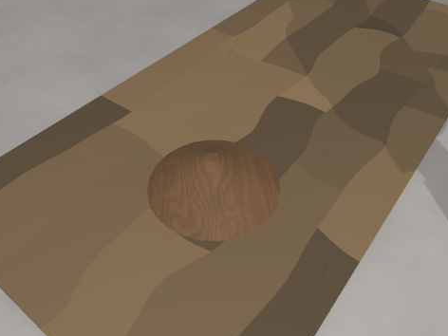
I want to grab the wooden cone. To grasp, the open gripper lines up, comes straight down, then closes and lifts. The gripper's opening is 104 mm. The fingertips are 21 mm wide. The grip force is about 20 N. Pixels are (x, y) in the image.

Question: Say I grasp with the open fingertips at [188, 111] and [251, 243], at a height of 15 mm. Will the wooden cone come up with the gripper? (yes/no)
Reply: no
